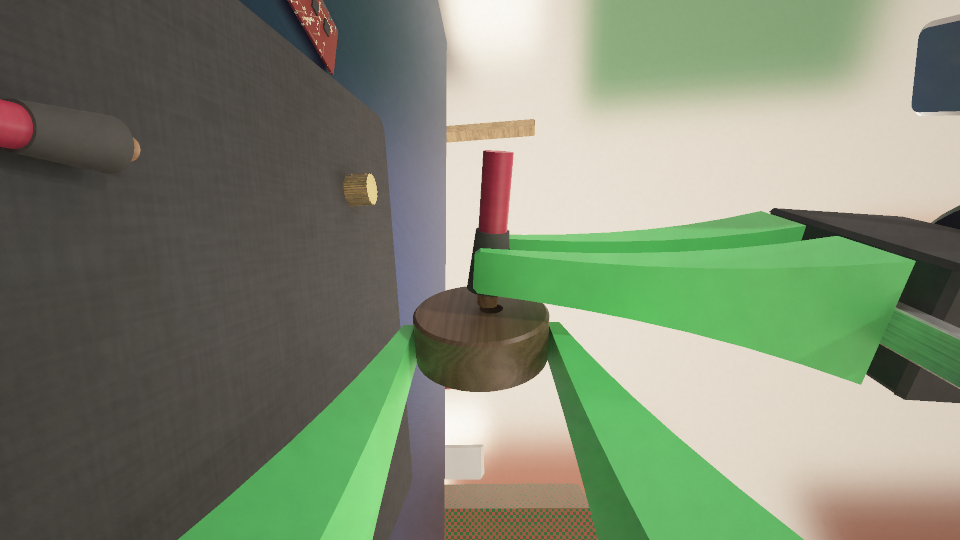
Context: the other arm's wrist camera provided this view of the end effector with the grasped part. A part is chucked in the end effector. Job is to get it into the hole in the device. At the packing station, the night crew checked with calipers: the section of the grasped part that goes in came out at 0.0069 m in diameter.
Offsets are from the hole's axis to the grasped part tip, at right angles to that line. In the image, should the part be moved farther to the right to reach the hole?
Yes

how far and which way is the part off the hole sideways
1.2 mm left

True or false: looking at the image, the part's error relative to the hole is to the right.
False

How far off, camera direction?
2.2 mm too far from the camera.

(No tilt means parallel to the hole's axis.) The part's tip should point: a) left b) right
b

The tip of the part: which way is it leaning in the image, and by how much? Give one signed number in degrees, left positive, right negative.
5°

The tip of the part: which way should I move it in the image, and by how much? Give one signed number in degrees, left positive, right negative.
-5°
